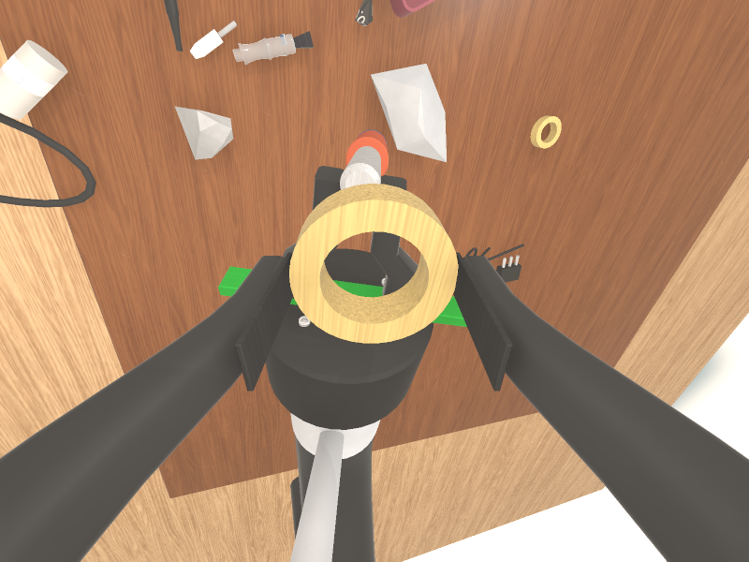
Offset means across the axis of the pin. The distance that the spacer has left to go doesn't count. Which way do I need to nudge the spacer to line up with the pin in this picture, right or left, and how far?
Left, 6.2 mm

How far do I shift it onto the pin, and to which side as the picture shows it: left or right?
6.2 mm to the left

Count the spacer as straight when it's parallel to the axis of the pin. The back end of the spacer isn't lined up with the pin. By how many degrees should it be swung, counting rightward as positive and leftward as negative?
-4.7°

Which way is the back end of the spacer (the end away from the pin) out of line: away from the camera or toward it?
Away from the camera

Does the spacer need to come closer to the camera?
Yes.

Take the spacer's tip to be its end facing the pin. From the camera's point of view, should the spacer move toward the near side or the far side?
Toward the near side.
